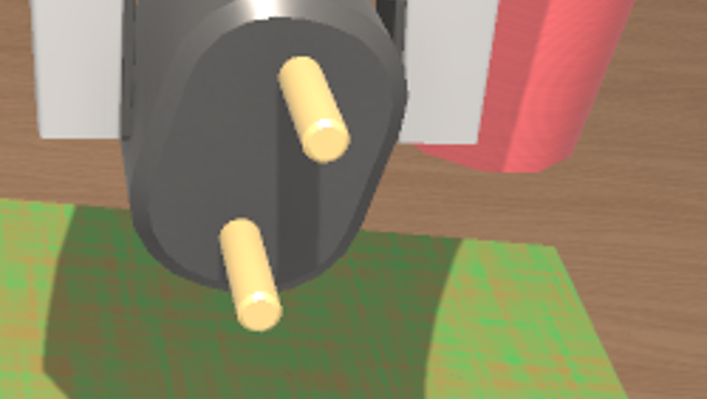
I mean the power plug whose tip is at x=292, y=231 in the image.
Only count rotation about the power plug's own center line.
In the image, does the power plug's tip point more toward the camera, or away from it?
Toward
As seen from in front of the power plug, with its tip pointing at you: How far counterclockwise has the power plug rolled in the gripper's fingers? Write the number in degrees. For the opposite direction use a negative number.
-14
